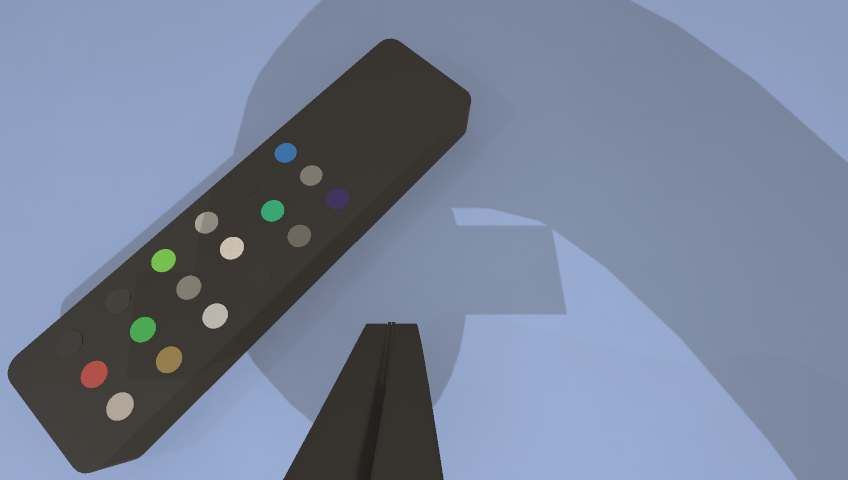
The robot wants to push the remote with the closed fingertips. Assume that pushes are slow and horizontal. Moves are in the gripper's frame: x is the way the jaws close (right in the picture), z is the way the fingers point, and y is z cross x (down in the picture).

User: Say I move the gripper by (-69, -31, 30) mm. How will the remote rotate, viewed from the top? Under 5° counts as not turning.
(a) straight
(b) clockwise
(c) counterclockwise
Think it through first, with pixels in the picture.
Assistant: The push goes from (392, 346) to (180, 208).
In the picture, it goes mostly left.
The center of mass is at (272, 229). Projected to the push's height, it's at (268, 225).
The push's line passes below the center of mass.
Pushing left, below the center of mass, turns it clockwise.
Answer: b
